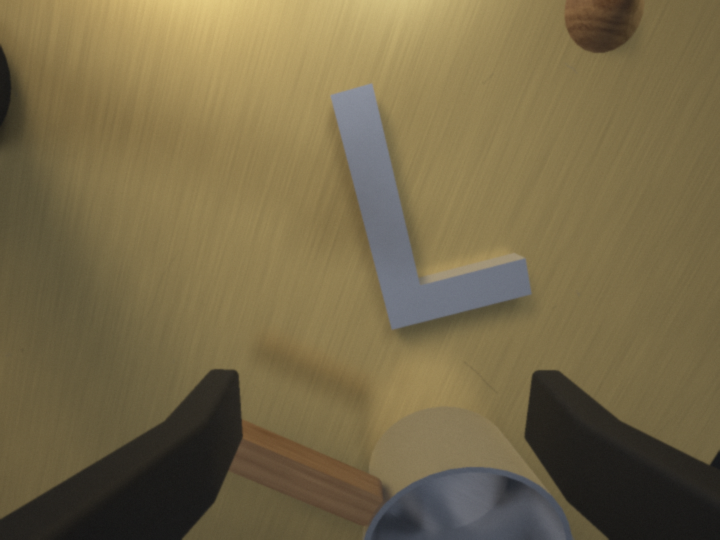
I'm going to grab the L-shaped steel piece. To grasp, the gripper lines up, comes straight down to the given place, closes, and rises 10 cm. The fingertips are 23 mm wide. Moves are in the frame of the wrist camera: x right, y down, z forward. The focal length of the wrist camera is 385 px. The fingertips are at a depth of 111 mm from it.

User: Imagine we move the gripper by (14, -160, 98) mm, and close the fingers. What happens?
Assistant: The fingers miss it, and close on air.

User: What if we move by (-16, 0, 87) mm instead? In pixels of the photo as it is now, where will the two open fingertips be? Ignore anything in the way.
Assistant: (261, 346) and (423, 346)

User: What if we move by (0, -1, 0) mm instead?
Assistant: (239, 401) and (526, 402)
